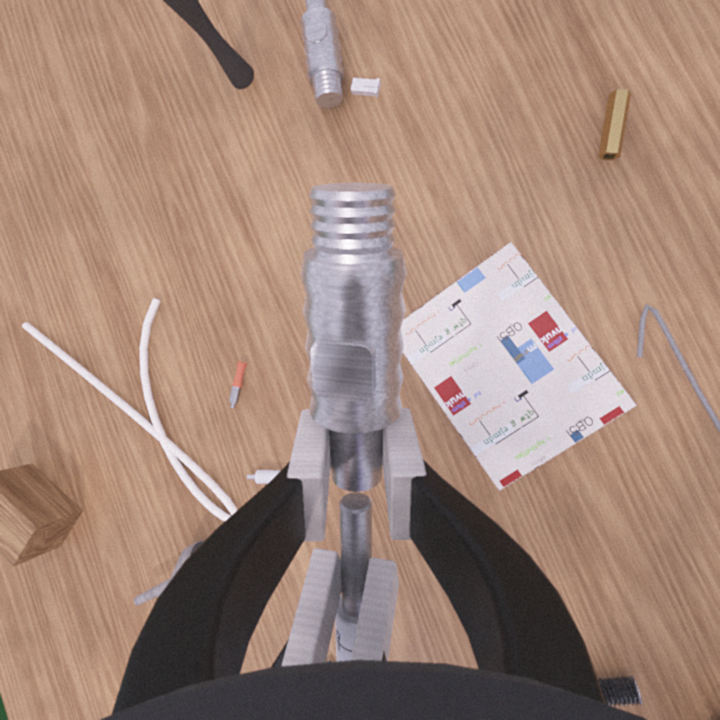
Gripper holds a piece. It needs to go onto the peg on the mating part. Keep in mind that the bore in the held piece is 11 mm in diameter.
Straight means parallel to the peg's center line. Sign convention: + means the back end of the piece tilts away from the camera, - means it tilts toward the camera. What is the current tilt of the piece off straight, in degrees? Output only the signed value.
-6.2

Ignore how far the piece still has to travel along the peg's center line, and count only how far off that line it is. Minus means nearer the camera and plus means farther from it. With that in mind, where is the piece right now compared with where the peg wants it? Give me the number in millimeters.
+3.9 mm

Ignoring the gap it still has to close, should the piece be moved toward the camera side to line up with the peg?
Yes

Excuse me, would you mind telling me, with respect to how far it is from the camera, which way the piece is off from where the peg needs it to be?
Too far from the camera
